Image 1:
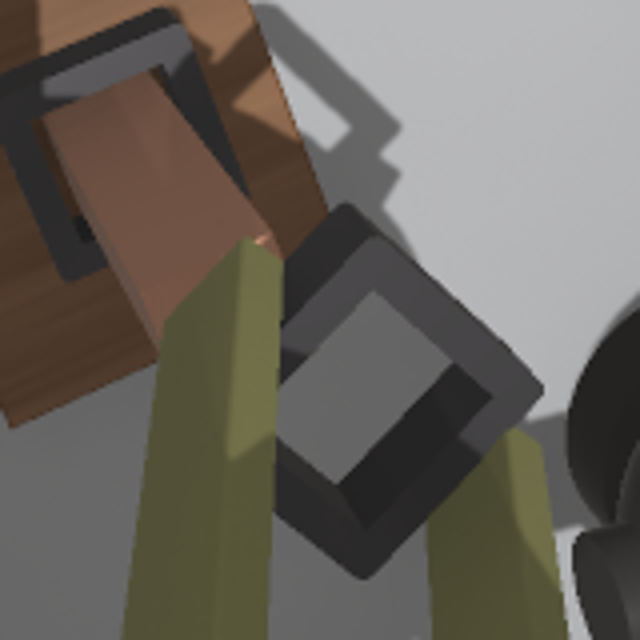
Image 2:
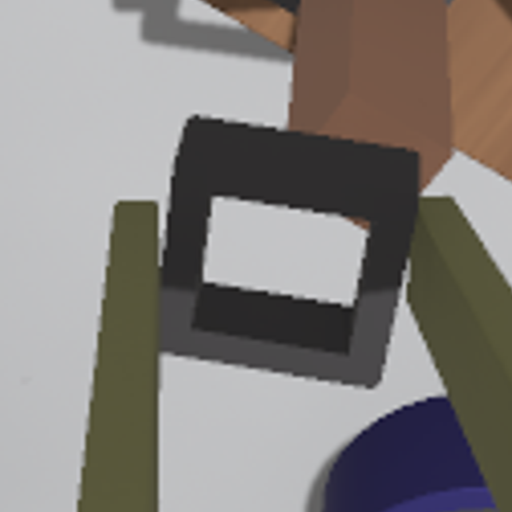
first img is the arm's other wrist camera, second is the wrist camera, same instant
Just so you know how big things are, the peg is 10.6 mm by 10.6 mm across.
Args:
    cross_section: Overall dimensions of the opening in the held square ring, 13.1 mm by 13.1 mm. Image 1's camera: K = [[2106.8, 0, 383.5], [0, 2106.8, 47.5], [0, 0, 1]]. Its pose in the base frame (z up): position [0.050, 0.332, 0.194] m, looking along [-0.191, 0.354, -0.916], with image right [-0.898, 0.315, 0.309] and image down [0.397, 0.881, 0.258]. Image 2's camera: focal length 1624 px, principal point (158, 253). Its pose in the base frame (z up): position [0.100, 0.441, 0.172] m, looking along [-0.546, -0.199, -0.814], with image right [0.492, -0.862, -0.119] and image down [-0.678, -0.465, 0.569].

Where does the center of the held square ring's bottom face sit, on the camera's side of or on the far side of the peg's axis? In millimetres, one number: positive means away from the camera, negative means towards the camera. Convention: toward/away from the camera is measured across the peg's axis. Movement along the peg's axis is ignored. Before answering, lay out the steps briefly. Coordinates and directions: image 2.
Image 2: leading end at (287, 229), peg at (366, 168)
Image 1: leading end at (339, 370), peg at (231, 322)
Let g be the gap along the axis, d the offset away from image 2's camera, and s the offset to the right in image 2
s ≈ -6.3 mm
In image 2 it looks 5.2 mm out along the axis: 0.53 g + 0.85 d + 0.04 s = 5.2
In image 1 it looks 7.2 mm out along the axis: 0.45 g - 0.32 d - 0.84 s = 7.2
Solving: g = 6.1 mm, d = 2.6 mm
=> 2.6
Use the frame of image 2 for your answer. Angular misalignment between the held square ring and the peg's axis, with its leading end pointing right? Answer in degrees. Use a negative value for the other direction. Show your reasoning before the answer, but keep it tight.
Leading end at (287, 229)
10 mm back along its center line: (276, 299)
If it were straight, that would be at (280, 301)
The difference has a component of 4.1 px left
At about 12.76 px/mm, that's 4.1 / 12.76 = 0.3 mm
Its rear end leans asin(0.3 / 10) = 2° that way, so its leading end points right
=> 2
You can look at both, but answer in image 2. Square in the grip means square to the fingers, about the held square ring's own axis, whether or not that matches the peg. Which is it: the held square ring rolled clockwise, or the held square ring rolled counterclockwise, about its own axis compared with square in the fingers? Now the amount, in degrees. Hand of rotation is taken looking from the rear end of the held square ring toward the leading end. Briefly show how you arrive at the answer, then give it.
Across its leading end, its midline runs from (174, 211) to (401, 248)
Square in the fingers, that would run from (174, 222) to (403, 237)
So it's rolled about 6° clockwise
=> 6° clockwise
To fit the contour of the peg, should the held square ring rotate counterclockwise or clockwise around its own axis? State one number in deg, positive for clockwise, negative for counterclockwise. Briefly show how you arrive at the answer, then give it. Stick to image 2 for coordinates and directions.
Across its leading end, its midline runs from (174, 211) to (401, 248)
Matched to the peg, that would run from (189, 172) to (383, 285)
So it's rolled about 25° counterclockwise
=> 25
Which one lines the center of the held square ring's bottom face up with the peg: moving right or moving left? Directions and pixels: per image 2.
right
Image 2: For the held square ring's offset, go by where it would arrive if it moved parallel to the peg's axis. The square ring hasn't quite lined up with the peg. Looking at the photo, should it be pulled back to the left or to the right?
It should be pulled back to the right.
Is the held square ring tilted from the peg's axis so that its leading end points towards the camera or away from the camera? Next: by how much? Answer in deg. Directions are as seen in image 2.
1° away
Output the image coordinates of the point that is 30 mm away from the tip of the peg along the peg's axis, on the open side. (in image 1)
(350, 508)
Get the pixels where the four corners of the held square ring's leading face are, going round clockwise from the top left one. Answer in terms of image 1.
(343, 195), (512, 349), (334, 536), (155, 393)
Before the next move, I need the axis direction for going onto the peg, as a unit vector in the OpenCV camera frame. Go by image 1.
[-0.31, -0.26, 0.92]
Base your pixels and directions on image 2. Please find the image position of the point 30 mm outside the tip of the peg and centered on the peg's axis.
(360, 394)
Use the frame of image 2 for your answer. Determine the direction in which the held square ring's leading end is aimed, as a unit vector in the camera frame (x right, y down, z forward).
[0.15, -0.55, 0.82]
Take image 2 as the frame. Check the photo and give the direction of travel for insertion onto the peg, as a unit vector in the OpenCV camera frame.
[0.12, -0.57, 0.81]
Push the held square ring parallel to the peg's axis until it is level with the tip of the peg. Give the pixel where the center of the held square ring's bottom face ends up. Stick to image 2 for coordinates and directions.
(291, 190)
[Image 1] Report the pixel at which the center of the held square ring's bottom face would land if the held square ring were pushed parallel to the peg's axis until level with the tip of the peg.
(315, 338)
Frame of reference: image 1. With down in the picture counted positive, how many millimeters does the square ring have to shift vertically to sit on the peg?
-2.1 mm
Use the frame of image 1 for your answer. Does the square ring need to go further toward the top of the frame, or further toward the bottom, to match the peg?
Further toward the top
